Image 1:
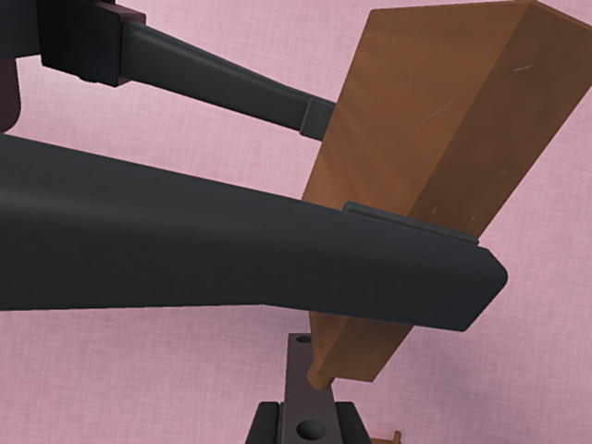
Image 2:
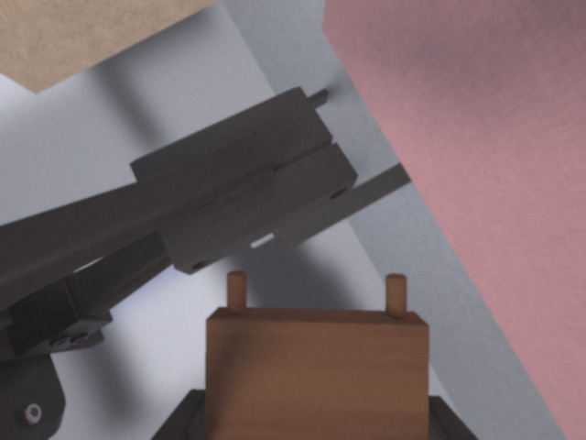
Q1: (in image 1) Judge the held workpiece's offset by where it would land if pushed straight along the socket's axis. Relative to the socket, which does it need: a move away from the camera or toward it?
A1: toward
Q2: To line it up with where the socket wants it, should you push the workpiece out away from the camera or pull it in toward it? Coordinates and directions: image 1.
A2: Pull in
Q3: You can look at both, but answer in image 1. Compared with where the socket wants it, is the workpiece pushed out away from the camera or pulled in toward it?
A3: Pushed out
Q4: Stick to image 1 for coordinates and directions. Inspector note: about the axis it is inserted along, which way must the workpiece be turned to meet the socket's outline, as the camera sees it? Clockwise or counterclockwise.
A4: clockwise
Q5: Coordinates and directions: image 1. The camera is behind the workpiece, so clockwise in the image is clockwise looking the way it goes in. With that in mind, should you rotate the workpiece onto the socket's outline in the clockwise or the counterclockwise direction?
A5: Rotate it in the clockwise direction.
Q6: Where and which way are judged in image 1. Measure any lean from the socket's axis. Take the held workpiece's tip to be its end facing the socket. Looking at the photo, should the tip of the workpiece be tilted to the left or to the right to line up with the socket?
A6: To the right.
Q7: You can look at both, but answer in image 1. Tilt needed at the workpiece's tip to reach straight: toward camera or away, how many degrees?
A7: Toward, 28°
